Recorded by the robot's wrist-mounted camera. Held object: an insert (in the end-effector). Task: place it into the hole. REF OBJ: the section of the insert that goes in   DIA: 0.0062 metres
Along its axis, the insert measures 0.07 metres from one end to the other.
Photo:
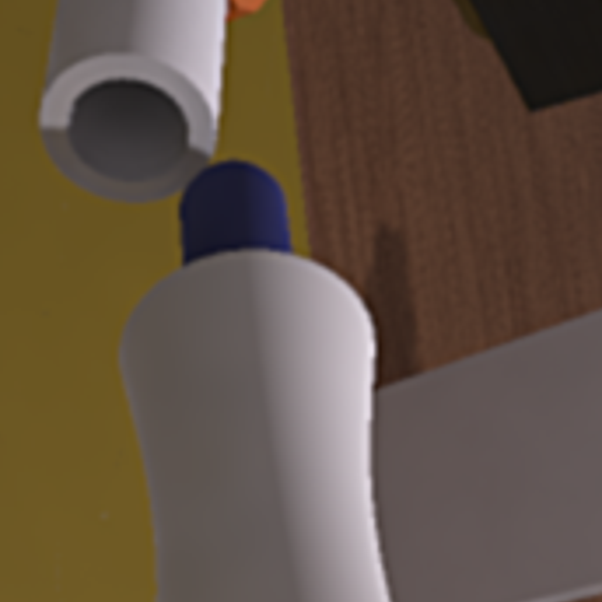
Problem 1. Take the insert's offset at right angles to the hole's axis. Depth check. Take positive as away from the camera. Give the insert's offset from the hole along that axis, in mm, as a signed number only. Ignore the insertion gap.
+2.7
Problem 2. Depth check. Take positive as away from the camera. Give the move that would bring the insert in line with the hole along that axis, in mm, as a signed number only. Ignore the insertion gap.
-2.7
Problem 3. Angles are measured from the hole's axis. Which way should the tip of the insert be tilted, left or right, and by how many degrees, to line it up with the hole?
Right, 5 degrees
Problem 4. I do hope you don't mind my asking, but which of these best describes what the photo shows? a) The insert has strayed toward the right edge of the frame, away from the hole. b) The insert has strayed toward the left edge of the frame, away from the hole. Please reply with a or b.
a
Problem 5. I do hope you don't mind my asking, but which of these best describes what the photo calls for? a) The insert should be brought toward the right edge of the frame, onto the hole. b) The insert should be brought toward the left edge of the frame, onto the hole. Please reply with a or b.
b
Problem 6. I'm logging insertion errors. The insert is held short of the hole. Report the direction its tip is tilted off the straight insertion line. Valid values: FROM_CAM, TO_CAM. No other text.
FROM_CAM
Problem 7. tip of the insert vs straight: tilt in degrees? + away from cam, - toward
+5°
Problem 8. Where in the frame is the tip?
(231, 199)
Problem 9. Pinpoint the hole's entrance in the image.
(128, 131)
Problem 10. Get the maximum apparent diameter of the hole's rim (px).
124 px
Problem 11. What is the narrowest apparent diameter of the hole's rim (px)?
102 px
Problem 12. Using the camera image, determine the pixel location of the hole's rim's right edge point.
(189, 138)
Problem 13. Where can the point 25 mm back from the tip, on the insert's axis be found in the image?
(261, 507)
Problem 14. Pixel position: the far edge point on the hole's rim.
(125, 181)
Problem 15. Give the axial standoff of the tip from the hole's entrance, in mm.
1.5 mm
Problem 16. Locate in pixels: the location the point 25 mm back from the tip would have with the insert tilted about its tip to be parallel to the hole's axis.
(210, 535)
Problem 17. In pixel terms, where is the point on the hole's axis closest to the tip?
(126, 148)
